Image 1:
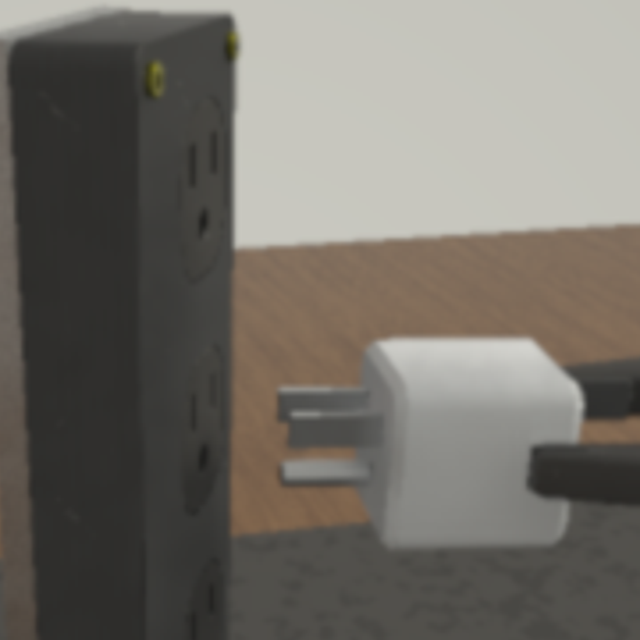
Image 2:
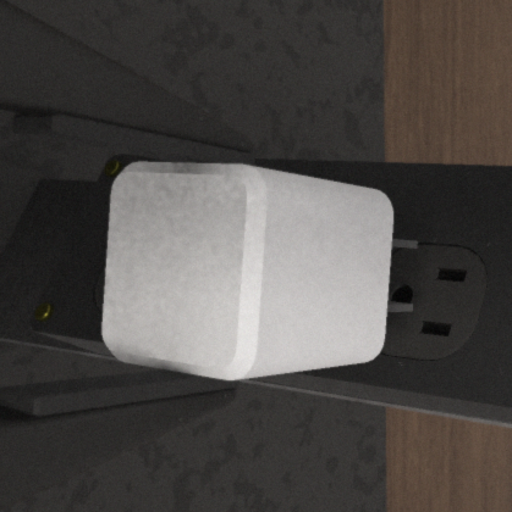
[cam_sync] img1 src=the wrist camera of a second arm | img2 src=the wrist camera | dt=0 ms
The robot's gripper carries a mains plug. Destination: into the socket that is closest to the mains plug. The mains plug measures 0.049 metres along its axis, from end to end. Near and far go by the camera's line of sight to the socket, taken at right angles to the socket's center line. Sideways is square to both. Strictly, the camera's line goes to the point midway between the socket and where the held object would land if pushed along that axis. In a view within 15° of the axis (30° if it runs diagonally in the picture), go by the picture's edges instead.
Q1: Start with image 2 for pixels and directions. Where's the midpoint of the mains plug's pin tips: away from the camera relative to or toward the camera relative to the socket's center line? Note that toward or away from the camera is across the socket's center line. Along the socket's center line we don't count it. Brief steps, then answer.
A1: Image 2: tip at [382, 273], socket at [423, 299]
Image 1: tip at [281, 444], socket at [203, 429]
Let g be the gap along the axis, d the offset away from image 2's camera, and s the offset downward in image 2
s ≈ 0.5 mm
In image 2 it looks 9.7 mm out along the axis: 0.6 g + 0.8 d = 9.7
In image 1 it looks 14.2 mm out along the axis: 0.97 g - 0.01 d + 0.26 s = 14.2
Solving: g = 14.5 mm, d = 1.2 mm
Final answer: Away
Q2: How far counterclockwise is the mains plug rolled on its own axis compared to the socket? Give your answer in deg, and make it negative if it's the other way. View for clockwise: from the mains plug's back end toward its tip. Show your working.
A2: Across its tip, its midline runs from [380, 307] to [385, 238]
Matched to the socket, that would run from [380, 307] to [385, 238]
So it's rolled about 0°
Final answer: 0
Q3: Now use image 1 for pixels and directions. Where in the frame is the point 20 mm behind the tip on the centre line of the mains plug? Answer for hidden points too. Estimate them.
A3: [390, 442]
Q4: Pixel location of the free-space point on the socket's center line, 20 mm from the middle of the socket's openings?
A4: [310, 441]
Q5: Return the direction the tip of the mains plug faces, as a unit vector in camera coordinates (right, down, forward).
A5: [-1.00, 0.02, -0.07]
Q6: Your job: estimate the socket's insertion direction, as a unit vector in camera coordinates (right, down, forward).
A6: [-0.95, -0.11, 0.29]
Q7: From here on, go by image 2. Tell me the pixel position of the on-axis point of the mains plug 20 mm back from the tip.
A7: [313, 271]
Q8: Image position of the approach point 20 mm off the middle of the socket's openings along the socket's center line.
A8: [373, 263]
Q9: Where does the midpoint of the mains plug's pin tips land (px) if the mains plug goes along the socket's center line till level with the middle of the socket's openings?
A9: [418, 298]
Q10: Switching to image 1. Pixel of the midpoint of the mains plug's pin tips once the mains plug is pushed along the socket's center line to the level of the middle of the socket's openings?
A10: [203, 436]
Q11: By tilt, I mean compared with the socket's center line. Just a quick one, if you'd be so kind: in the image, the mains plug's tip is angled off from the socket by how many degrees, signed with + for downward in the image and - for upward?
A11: +7°
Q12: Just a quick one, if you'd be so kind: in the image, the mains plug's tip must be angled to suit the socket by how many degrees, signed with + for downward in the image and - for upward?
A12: -7°
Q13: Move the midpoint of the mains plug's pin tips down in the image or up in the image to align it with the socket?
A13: Up
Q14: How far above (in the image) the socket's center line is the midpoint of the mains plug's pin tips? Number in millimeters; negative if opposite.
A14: -1.2
